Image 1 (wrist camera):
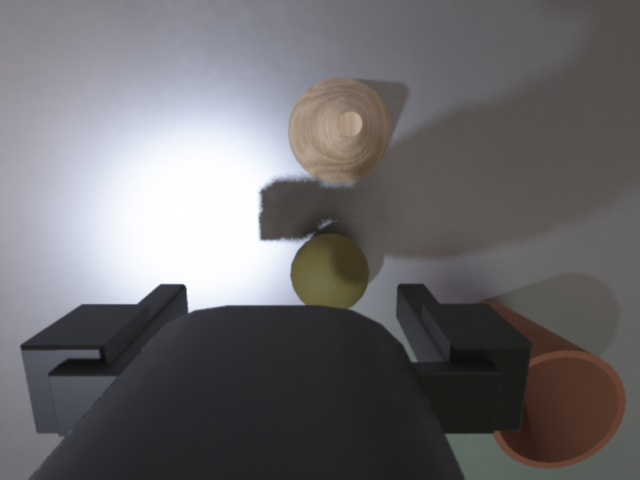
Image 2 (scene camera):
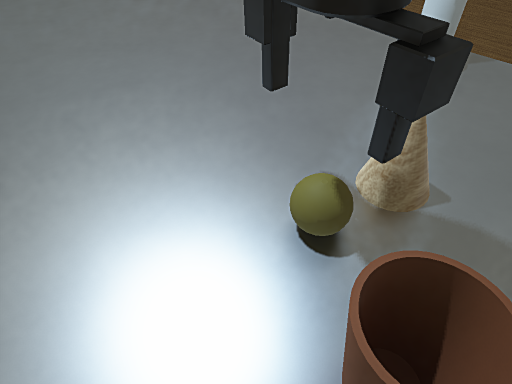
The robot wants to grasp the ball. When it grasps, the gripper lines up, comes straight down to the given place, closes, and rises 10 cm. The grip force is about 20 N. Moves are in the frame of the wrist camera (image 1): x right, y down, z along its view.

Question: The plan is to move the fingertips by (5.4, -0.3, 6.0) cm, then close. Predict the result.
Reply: A finger hits the ball on the way in.

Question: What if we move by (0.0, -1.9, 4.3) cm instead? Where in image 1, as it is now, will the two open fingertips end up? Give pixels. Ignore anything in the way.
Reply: (215, 253) and (380, 253)

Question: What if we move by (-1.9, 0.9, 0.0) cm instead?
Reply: (144, 322) and (352, 321)

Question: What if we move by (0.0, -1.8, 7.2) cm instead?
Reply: (227, 253) and (373, 253)

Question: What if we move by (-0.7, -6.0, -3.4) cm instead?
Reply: (133, 144) and (394, 145)

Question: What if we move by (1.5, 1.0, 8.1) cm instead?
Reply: (254, 296) and (395, 296)

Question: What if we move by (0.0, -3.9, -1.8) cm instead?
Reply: (172, 208) and (405, 208)
